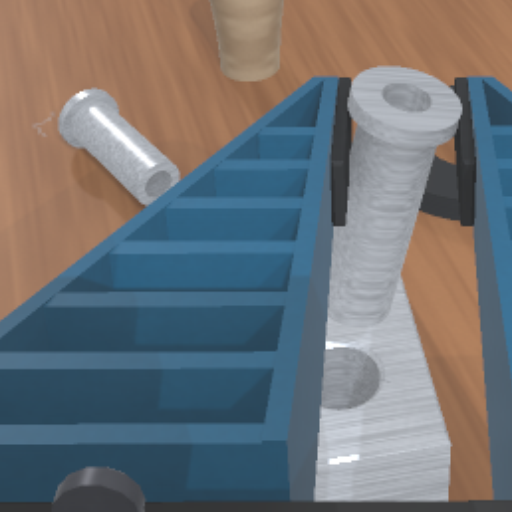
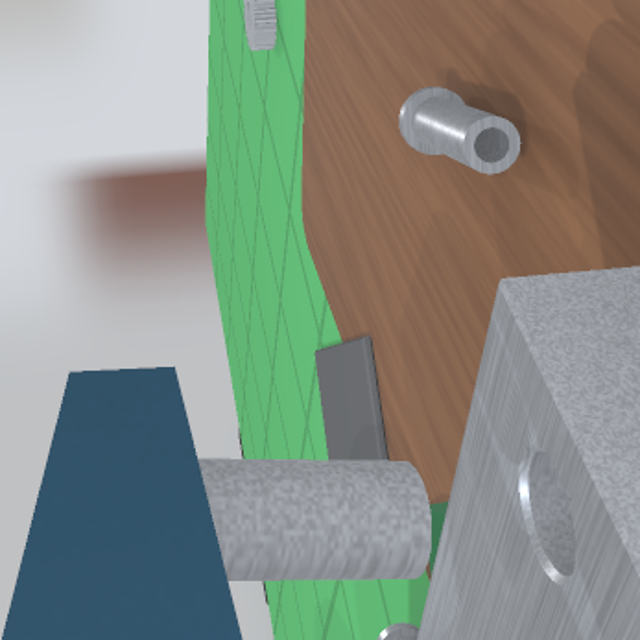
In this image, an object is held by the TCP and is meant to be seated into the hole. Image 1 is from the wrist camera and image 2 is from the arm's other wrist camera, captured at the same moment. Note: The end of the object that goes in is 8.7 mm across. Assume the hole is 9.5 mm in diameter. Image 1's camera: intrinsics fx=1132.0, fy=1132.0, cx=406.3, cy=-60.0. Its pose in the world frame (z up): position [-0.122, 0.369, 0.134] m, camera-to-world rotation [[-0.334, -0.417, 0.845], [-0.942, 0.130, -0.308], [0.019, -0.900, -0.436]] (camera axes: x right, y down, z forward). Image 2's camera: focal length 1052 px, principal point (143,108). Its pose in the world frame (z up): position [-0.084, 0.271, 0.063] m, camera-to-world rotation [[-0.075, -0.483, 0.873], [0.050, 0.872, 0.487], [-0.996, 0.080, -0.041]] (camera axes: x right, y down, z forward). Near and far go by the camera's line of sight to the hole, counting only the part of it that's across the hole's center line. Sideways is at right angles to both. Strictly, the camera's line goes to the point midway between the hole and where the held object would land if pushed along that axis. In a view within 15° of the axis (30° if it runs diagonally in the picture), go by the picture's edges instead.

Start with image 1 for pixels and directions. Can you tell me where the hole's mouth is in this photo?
(340,373)

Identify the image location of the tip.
(353,298)

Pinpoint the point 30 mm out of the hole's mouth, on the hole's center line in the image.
(338,166)

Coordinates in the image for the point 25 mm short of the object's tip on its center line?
(401,117)

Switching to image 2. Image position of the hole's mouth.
(545,513)

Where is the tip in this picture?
(407,518)

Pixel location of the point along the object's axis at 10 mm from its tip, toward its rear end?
(285,518)

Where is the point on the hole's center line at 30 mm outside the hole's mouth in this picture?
(174,549)

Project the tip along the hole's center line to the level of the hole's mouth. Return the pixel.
(550,504)

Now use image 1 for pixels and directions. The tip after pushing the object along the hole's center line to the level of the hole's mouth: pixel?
(353,373)

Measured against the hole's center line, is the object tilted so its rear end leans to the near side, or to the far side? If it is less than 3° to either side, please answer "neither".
neither

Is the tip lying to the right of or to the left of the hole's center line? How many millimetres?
Right, 1.6 mm

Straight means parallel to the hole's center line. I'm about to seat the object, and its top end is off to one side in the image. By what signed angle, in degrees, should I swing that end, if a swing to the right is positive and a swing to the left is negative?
-11.7°

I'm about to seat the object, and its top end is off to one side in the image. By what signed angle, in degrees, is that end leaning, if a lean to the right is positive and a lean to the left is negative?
11.7°

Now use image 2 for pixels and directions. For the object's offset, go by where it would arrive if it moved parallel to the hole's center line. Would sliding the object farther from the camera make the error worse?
No

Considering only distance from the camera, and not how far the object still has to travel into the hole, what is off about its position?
It is too close to the camera

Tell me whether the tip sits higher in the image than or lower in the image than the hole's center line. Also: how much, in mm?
Higher, 0.6 mm

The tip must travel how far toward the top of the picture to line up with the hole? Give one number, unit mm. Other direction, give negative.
-0.6
